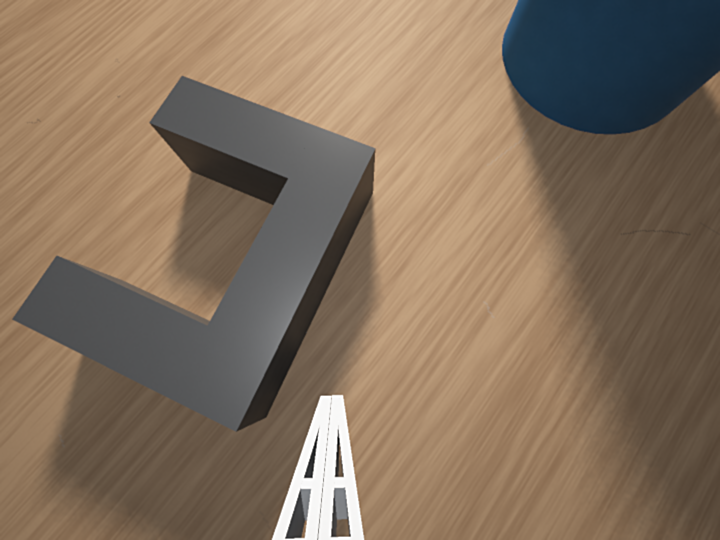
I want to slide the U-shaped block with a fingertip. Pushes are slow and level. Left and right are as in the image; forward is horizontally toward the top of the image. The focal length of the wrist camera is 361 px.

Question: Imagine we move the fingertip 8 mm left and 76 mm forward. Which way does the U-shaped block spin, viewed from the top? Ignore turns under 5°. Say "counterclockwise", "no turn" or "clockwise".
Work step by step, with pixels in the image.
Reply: The push goes from [332, 403] to [313, 180].
In the image, it goes mostly up.
The center of mass is at [240, 252]. Projected to the push's height, it's at [244, 255].
The push's line passes right of the center of mass.
Pushing up, right of the center of mass, turns it counterclockwise.
Answer: counterclockwise

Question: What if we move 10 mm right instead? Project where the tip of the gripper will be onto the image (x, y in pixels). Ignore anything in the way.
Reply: [363, 403]

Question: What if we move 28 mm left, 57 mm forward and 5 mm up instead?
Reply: [252, 225]
